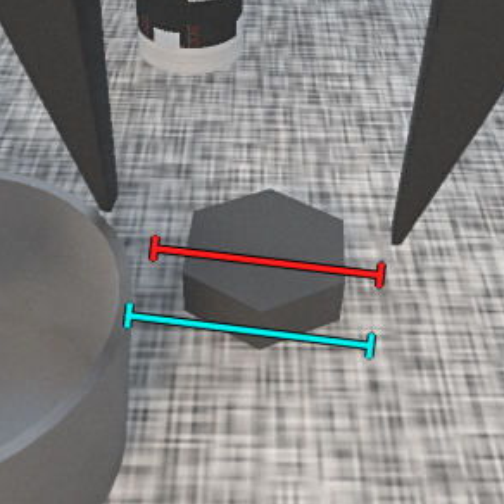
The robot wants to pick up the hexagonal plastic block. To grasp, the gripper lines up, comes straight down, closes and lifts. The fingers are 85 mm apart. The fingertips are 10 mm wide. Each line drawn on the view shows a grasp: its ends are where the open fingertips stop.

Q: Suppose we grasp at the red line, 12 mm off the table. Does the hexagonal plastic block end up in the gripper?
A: Yes
